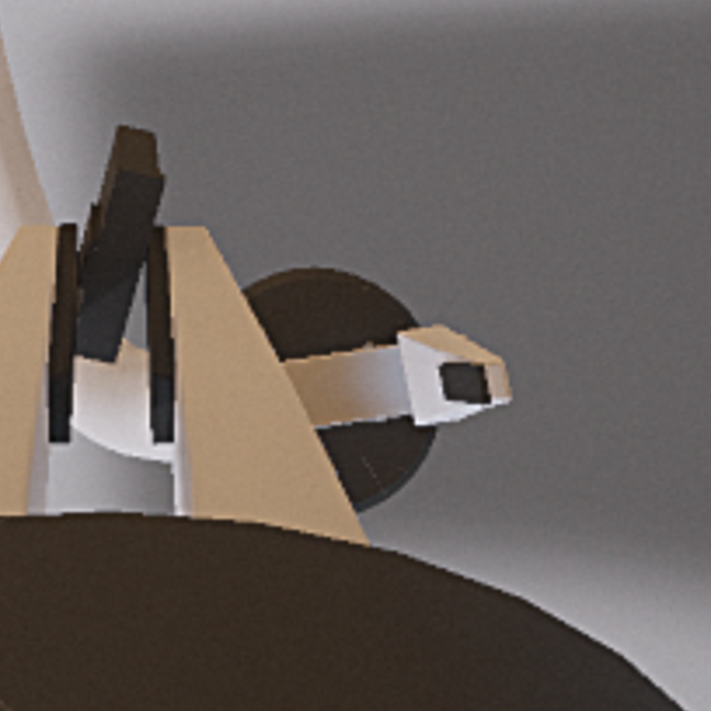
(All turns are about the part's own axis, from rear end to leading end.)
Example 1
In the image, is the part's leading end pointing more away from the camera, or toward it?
Away

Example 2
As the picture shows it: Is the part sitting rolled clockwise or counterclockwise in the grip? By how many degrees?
Clockwise, 13 degrees

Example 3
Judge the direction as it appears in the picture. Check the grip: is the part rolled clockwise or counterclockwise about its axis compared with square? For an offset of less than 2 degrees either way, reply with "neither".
Clockwise
